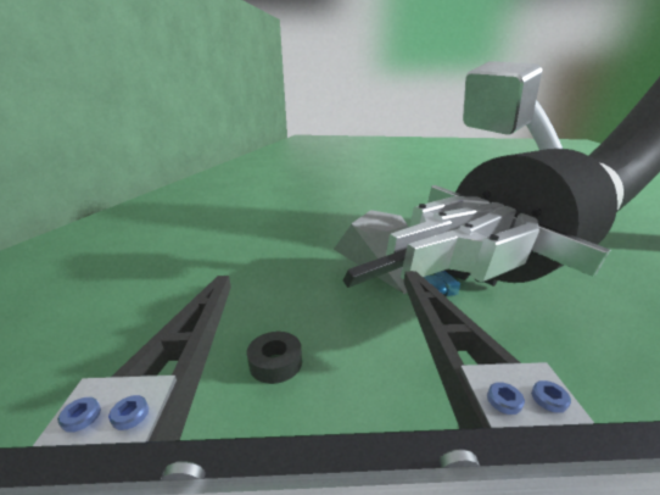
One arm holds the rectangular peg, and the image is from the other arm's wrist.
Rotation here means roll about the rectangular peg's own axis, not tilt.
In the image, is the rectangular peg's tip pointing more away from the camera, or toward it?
toward
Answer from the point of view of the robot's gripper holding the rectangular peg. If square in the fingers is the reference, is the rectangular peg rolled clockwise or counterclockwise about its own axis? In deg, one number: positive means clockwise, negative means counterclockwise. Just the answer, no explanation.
-22
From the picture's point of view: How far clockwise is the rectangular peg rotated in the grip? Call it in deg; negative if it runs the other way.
22
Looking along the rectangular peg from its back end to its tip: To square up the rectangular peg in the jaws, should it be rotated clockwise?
yes
